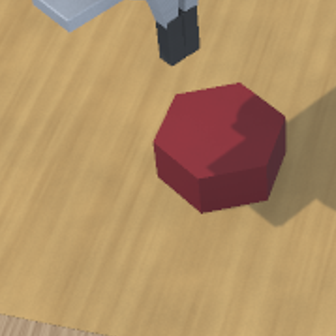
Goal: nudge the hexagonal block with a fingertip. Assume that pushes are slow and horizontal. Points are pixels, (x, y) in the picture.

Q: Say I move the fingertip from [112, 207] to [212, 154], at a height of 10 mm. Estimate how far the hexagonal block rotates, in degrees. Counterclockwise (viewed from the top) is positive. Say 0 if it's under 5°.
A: 0
